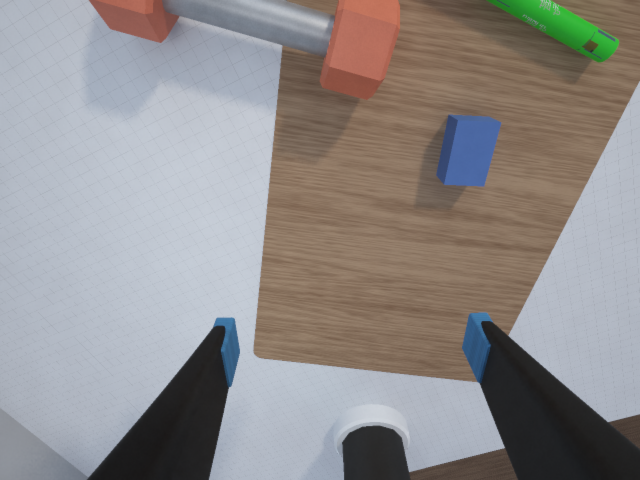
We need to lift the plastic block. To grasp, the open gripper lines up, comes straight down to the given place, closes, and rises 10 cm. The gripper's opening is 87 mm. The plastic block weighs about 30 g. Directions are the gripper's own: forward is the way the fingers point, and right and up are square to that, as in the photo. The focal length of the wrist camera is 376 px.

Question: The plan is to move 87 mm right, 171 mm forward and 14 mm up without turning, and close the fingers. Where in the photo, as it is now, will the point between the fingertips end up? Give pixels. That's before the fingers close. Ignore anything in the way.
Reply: [448, 162]

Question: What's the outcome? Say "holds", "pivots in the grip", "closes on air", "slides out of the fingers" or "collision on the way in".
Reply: holds
